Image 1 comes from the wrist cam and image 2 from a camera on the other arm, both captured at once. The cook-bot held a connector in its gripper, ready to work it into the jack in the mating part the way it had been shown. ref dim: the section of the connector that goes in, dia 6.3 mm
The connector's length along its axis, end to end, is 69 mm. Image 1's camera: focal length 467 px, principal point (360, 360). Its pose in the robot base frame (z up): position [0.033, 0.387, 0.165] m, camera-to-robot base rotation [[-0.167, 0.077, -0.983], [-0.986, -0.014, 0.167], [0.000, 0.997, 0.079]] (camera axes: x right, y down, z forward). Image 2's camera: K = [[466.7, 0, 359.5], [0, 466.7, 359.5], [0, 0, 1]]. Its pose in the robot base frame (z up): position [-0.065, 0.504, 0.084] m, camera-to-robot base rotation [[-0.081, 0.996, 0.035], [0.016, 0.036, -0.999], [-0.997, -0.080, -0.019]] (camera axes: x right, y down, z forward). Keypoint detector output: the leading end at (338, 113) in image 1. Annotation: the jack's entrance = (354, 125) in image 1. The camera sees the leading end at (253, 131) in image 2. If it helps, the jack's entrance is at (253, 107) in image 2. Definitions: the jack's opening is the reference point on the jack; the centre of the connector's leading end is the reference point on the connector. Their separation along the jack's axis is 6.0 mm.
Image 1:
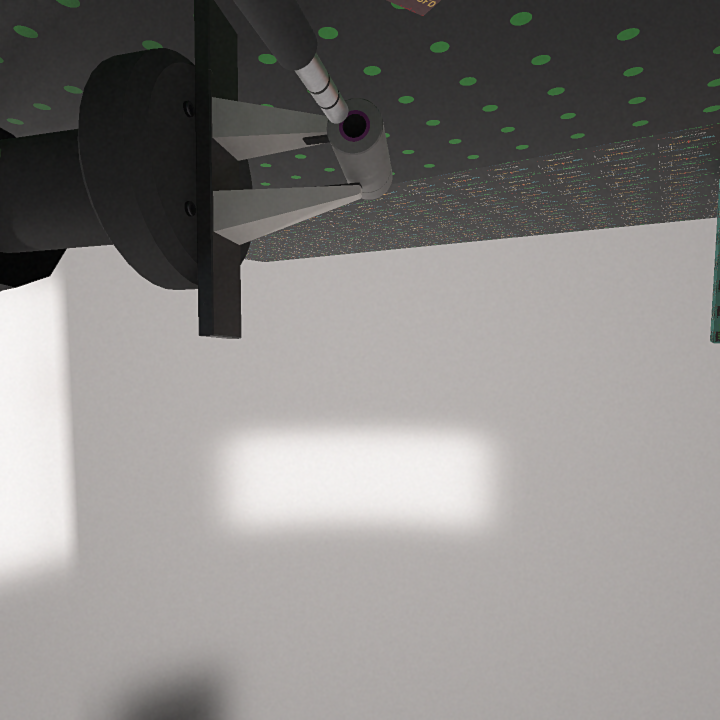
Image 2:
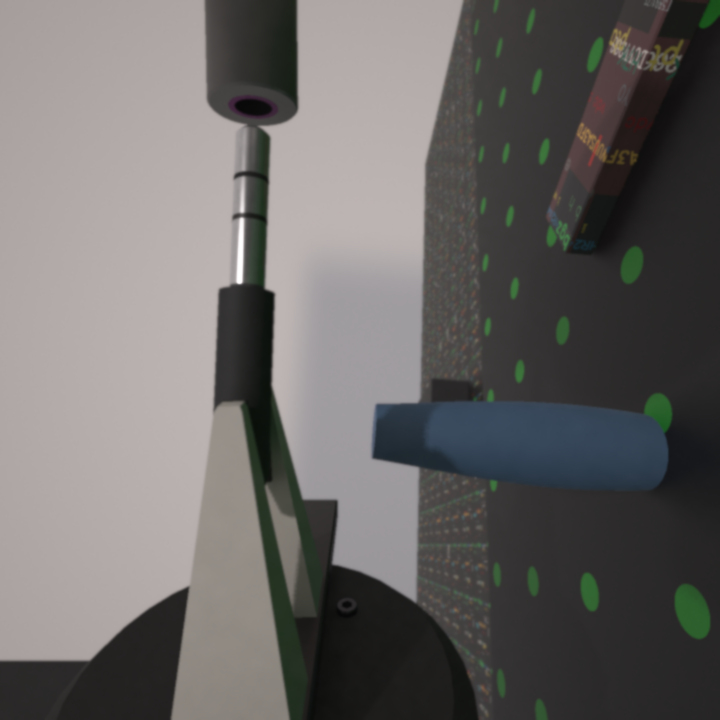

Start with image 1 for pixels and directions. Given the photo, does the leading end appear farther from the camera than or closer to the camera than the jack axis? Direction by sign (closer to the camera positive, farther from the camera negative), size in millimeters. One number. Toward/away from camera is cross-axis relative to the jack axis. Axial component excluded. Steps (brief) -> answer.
Image 1: leading end at (338, 113), jack at (354, 125)
Image 2: leading end at (253, 131), jack at (253, 107)
Let g be the gap along the axis, d the offset away from image 1's camera, and s the offset to the right in image 1
s ≈ -3.2 mm
In image 1 it looks 4.4 mm out along the axis: 0.47 g + 0.88 d + 0.02 s = 4.4
In image 2 it looks 4.0 mm out along the axis: 0.91 g - 0.21 d + 0.36 s = 4.0
Solving: g = 6.1 mm, d = 1.8 mm
=> -1.8
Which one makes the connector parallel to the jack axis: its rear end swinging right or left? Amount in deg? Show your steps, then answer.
Leading end at (338, 113)
30 mm back along its center line: (296, 47)
If it were straight, that would be at (313, 42)
The difference has a component of 18.1 px left
At about 4.54 px/mm, that's 18.1 / 4.54 = 4.0 mm
Its rear end leans asin(4.0 / 30) = 8° that way, so its leading end points right
=> Right, 8°
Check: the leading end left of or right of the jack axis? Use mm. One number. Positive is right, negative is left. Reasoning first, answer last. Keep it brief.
Leading end at (338, 113), jack at (354, 125)
Gap along the axis ≈ 6.0 mm
Pushed straight in, it lands at (342, 124)
Its miss has a component of 10.9 px left
Scale that way ≈ 3.41 px/mm
Offset = 10.9 / 3.41 = 3.2 mm
=> -3.2
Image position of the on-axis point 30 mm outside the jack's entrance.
(334, 61)
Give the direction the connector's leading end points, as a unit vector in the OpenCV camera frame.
[0.27, -0.02, 0.96]
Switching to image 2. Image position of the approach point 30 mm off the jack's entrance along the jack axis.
(255, 265)
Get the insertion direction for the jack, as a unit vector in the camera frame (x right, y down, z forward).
[0.00, -1.00, -0.06]
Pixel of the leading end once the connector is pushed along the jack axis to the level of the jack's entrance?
(252, 98)
